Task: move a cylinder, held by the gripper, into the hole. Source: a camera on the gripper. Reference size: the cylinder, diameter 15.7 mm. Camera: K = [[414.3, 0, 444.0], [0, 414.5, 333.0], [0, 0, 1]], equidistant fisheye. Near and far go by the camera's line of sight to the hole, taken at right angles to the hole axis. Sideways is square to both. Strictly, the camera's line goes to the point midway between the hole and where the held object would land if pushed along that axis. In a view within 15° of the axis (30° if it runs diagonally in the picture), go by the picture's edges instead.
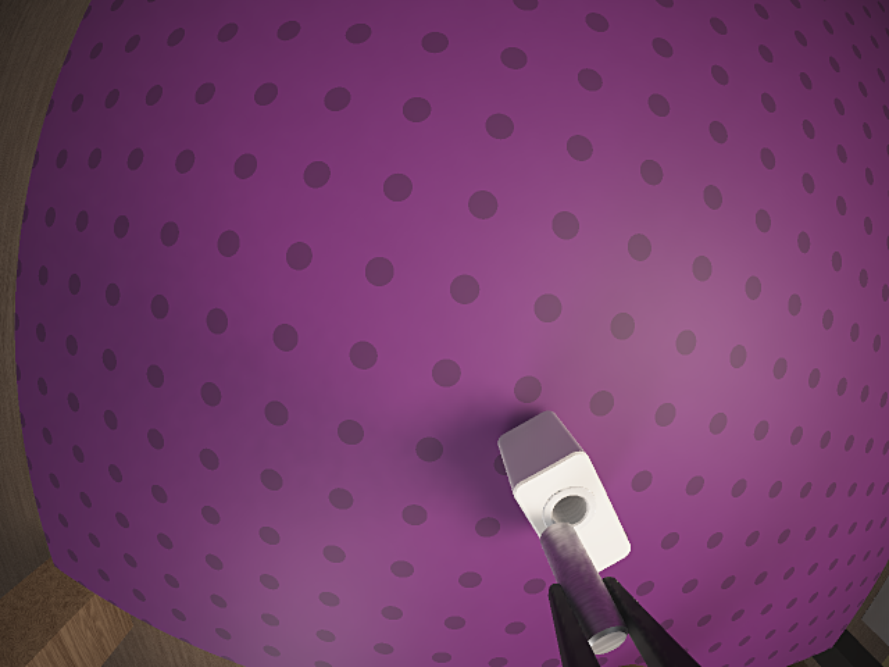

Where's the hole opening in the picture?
(570, 511)

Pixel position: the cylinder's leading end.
(556, 533)

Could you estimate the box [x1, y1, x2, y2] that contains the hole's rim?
[552, 496, 587, 526]

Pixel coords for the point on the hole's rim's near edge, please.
(564, 498)

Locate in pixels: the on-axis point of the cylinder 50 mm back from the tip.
(597, 620)

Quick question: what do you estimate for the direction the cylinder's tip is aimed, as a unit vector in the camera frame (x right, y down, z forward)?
[-0.08, -0.23, 0.97]

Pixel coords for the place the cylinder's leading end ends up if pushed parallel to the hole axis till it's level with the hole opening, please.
(553, 527)

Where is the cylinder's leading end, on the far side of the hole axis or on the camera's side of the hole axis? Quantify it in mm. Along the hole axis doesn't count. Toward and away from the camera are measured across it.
far side, 4 mm

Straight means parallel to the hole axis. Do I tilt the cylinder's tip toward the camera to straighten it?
No.

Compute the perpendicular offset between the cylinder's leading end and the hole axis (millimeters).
10 mm
